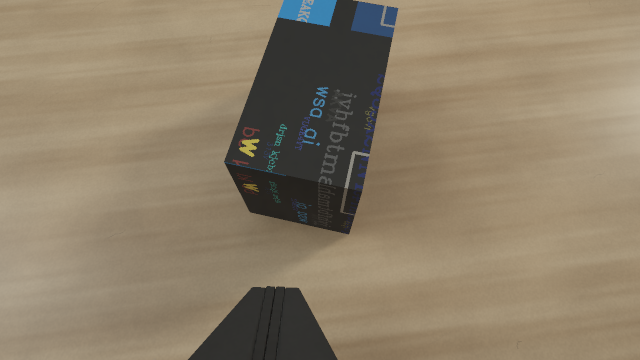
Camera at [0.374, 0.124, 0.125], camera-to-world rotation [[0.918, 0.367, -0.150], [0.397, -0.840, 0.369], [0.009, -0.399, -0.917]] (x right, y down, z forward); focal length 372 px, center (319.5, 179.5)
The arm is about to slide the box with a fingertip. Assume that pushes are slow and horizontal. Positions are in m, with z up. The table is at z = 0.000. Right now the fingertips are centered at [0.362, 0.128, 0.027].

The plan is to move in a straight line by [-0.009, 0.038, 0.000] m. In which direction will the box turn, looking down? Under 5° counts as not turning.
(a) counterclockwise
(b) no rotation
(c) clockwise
b

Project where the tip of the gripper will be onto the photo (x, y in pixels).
[305, 167]

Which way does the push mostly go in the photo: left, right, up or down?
up

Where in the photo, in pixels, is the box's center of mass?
[319, 116]
